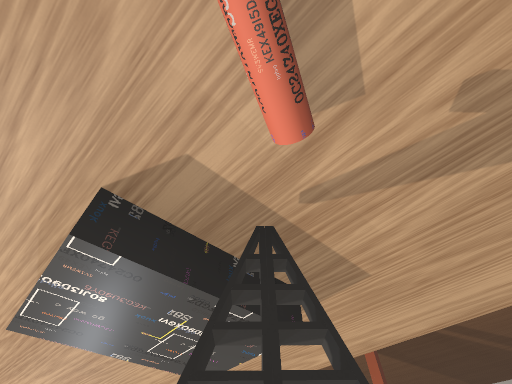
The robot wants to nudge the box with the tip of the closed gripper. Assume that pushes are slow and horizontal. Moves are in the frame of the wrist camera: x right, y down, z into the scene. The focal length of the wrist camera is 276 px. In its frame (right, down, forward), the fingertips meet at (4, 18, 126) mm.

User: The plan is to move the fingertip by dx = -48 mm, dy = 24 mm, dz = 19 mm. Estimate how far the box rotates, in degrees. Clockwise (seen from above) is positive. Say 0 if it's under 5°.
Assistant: -13

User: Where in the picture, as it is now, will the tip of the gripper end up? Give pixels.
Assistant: (171, 272)

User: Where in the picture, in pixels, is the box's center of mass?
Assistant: (164, 307)
